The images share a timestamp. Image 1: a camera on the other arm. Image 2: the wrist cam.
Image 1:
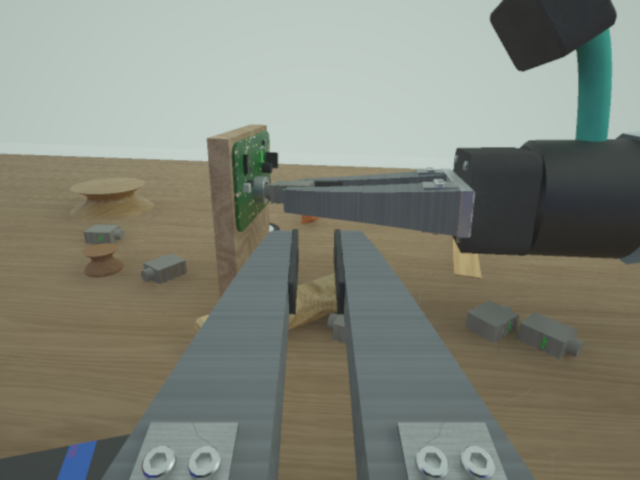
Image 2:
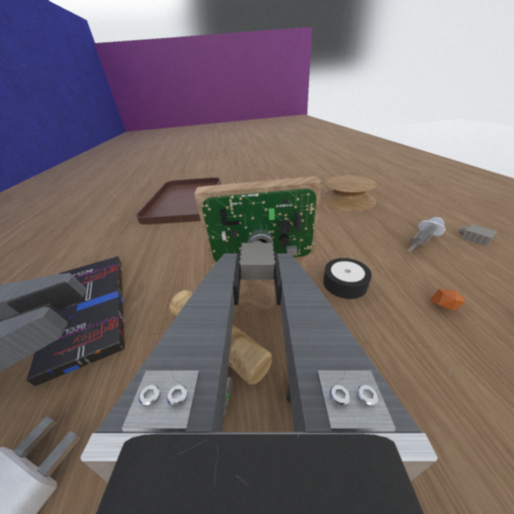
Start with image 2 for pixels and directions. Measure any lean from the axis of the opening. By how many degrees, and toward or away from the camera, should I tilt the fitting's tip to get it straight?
4 degrees, toward the camera.

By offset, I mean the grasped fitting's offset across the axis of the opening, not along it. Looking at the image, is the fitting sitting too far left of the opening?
Yes

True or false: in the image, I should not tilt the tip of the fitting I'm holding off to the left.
False
